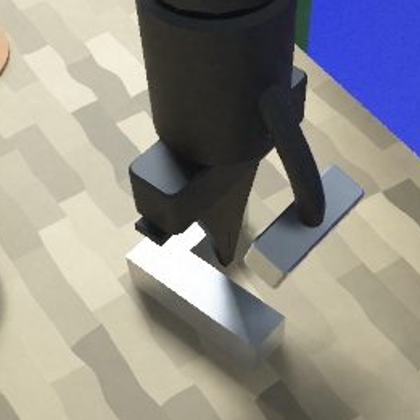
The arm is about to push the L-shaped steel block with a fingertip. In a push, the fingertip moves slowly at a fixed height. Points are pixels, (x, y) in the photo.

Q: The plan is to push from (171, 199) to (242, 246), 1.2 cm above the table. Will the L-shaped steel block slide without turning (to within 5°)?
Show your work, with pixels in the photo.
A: In the photo, it goes mostly right.
The center of mass is at (204, 271).
The push's line passes above the center of mass.
Pushing right, above the center of mass, turns it clockwise.
Answer: No.
